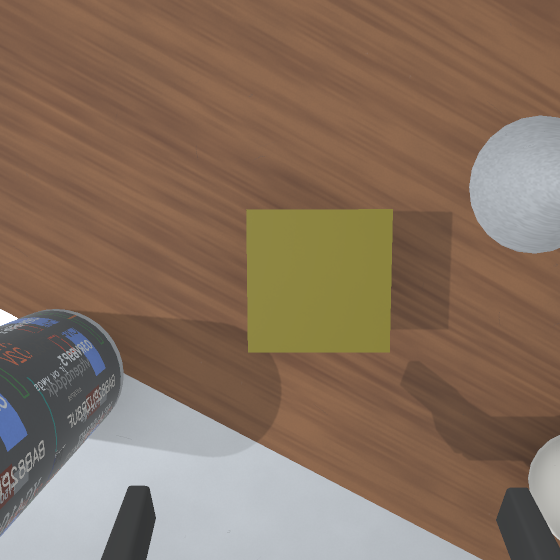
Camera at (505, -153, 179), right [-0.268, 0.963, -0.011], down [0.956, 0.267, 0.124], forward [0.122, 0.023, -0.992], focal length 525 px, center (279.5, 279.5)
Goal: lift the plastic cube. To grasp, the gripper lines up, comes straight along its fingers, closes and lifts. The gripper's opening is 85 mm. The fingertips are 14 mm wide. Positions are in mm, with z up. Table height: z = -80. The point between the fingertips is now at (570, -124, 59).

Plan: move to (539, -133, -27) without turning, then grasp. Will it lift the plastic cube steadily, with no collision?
Yes

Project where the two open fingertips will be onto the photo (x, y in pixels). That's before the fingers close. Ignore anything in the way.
(204, 308) and (418, 309)

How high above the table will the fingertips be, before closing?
53 mm

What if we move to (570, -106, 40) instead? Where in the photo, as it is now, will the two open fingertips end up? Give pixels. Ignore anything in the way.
(234, 484) and (538, 485)

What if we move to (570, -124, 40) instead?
(170, 466) and (473, 467)

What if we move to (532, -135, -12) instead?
(196, 296) and (427, 297)

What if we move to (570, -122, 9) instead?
(196, 425) and (448, 426)
